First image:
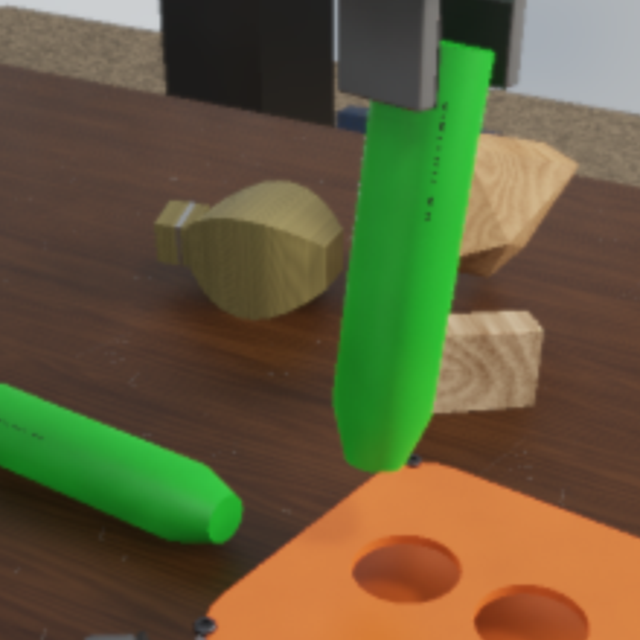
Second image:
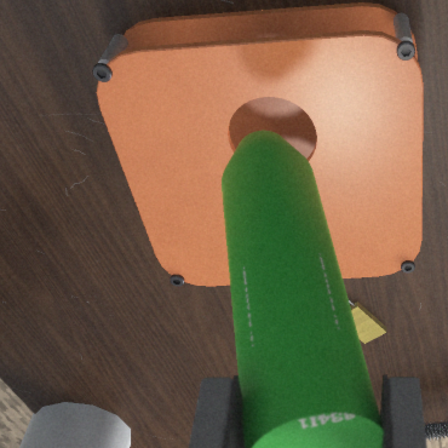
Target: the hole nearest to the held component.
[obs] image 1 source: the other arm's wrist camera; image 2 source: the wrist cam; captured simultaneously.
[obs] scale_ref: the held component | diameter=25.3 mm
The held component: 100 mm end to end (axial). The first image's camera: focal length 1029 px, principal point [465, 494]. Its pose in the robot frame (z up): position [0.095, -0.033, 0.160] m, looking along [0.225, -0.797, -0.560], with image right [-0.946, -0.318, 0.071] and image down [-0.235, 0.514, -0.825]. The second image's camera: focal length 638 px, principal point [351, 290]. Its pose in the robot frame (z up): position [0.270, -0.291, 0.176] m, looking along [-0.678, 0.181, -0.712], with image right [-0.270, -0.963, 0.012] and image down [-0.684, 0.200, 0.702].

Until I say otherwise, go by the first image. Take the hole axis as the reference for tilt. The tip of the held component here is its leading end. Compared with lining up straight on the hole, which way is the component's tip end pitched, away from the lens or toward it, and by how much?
Toward the lens, 9°
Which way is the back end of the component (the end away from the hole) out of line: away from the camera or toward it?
Away from the camera
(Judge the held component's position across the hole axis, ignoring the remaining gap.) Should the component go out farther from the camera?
No
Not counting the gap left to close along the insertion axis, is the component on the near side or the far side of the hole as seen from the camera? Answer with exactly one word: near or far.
far
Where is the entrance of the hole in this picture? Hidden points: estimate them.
[406, 567]
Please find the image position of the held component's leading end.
[374, 460]
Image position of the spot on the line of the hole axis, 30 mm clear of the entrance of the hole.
[411, 474]
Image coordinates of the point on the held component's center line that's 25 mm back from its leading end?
[388, 368]
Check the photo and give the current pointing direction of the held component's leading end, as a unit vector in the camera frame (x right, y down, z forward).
[-0.17, 0.89, 0.42]
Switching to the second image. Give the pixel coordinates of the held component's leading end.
[263, 154]
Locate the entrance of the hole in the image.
[272, 137]
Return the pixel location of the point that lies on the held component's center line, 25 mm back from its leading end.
[272, 205]
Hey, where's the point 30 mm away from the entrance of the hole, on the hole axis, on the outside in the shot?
[265, 190]
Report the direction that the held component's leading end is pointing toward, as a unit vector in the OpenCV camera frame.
[-0.19, -0.69, 0.70]
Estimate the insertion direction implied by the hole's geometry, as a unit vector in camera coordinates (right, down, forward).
[-0.01, -0.70, 0.71]
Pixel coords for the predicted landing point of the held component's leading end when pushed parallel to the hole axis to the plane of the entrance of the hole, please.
[270, 104]
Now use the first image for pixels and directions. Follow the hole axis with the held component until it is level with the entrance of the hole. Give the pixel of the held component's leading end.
[372, 549]
